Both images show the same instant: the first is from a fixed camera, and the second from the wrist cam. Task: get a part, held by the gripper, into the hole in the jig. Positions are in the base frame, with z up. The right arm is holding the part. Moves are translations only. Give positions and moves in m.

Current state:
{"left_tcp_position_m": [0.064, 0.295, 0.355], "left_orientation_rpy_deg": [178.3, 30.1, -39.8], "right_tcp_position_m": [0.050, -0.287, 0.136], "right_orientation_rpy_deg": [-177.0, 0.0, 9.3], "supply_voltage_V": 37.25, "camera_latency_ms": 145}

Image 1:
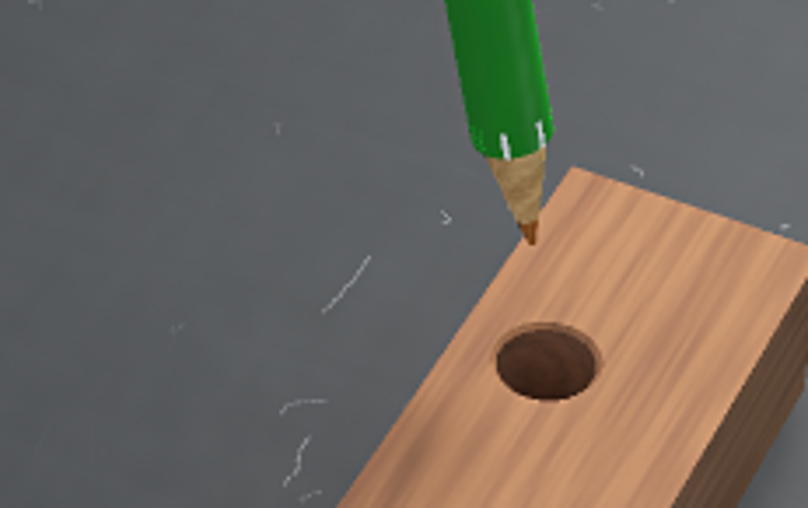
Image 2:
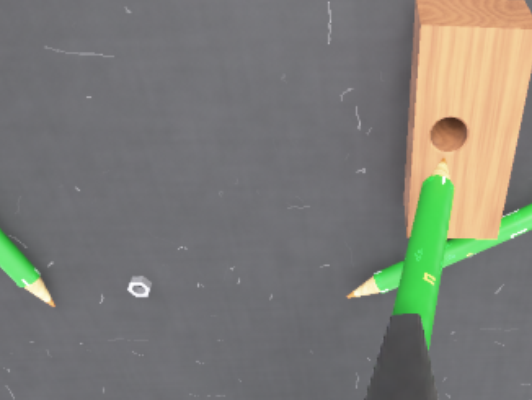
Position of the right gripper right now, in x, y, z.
[0.050, -0.287, 0.136]

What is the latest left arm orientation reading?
[178.3, 30.1, -39.8]

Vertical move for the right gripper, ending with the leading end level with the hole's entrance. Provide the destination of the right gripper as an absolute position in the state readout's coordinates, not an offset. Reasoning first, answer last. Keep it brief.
Now at [0.050, -0.287, 0.136]
Move by [0.000, 0.000, -0.020]
x: 0.050 + 0.000 = 0.050
y: -0.287 + 0.000 = -0.287
z: 0.136 - 0.020 = 0.116
So: [0.050, -0.287, 0.116]
